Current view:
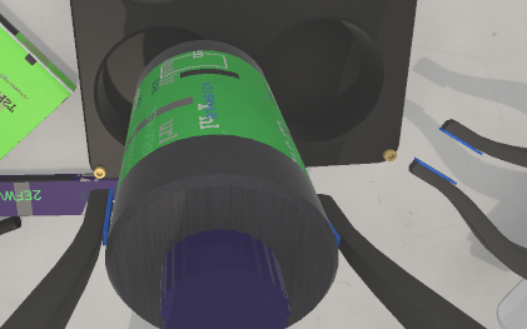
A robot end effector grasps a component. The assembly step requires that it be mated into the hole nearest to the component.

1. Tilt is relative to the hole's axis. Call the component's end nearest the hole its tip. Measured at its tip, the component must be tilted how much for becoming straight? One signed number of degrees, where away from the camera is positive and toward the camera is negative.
+6.7°
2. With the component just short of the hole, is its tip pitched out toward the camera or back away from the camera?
Out toward the camera
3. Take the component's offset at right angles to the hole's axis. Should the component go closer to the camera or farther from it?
Closer
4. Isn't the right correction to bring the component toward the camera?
Yes
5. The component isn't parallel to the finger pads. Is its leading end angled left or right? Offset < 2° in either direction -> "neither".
right
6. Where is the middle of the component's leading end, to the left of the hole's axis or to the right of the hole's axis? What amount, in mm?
right, 17.7 mm
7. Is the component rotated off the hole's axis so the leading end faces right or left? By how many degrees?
right, 5.4°
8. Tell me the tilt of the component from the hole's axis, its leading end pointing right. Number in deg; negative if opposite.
+5.4
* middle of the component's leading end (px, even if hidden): (201, 100)
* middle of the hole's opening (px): (163, 94)
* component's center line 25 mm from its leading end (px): (204, 128)
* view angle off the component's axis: 29.0°
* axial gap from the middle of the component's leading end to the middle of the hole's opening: 8.1 mm
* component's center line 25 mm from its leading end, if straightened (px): (208, 121)
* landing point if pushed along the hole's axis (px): (199, 94)
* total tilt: 8.6°
